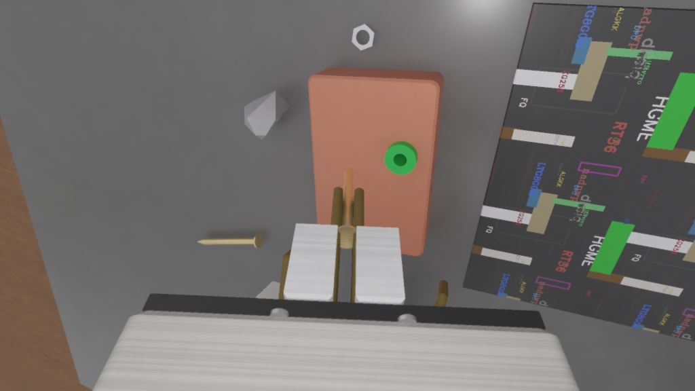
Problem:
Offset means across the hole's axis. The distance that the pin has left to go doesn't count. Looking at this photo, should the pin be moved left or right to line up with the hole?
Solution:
It should be moved right.
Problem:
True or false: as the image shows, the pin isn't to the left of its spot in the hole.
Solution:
False
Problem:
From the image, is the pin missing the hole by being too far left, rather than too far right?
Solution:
Yes
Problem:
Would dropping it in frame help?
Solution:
No
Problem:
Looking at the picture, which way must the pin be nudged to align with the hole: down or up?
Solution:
Up
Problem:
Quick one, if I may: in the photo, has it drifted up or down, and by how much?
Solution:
Down, 4.8 mm
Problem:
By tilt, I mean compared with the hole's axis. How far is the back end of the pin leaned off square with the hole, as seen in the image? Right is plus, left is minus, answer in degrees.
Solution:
16°
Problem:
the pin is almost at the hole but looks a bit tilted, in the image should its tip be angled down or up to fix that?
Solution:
its tip should be angled down.
